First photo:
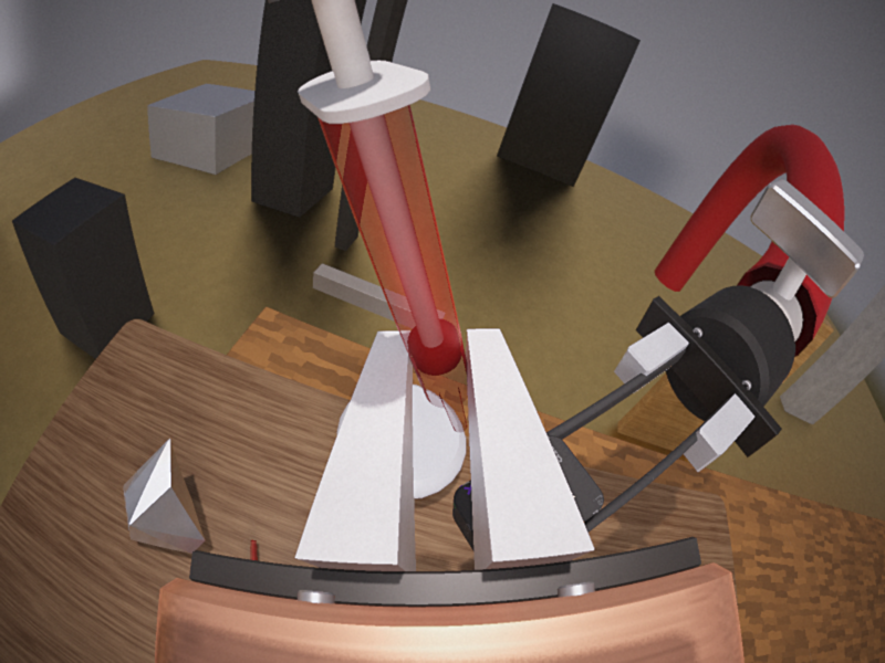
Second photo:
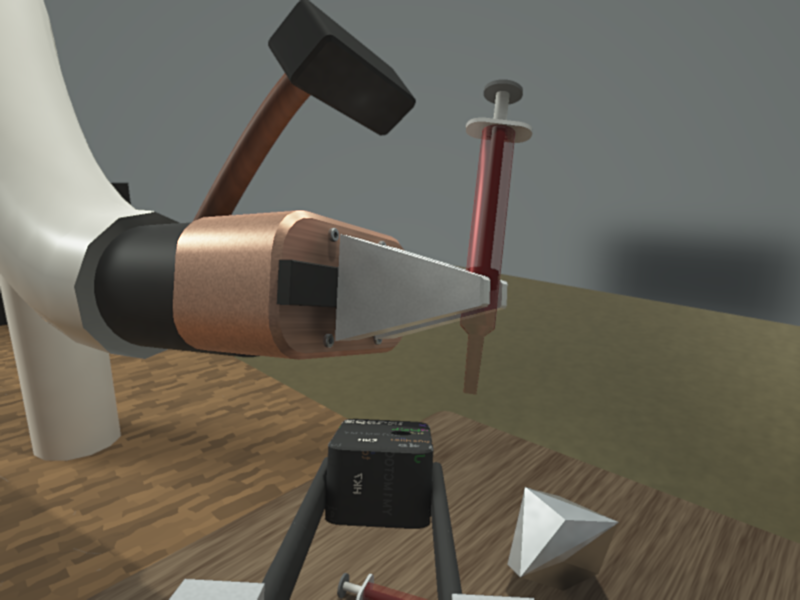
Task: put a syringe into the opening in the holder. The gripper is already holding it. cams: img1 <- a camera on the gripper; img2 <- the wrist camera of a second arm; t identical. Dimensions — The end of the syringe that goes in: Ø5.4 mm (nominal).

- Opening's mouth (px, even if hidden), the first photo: (520, 485)
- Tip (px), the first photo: (460, 426)
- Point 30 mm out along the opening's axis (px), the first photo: (539, 449)
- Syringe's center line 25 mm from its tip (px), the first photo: (446, 382)
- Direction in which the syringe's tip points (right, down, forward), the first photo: [0.15, 0.61, 0.78]
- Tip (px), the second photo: (469, 393)
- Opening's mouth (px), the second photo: (401, 433)
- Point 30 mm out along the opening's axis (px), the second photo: (405, 338)
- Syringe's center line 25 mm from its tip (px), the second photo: (478, 319)
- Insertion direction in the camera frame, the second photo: [-0.04, 1.00, -0.03]
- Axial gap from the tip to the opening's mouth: 12.2 mm
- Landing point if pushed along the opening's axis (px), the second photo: (468, 430)
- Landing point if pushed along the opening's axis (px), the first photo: (458, 442)
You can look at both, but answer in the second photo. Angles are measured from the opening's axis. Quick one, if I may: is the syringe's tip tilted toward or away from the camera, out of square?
Toward
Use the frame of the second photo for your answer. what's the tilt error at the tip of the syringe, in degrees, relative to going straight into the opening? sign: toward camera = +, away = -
+8°
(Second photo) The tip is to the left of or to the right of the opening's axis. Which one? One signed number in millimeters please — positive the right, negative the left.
21.7
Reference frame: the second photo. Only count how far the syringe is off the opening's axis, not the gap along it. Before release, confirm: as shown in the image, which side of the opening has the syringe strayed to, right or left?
Right
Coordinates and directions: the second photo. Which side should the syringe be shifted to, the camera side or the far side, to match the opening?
The camera side, 9.8 mm.
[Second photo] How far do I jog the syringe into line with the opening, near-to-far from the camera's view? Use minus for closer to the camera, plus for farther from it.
-9.8 mm
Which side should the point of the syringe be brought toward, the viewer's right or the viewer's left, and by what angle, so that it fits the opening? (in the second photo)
The viewer's right, 5°
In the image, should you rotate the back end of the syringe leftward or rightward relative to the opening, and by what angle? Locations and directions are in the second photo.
Leftward, 5°
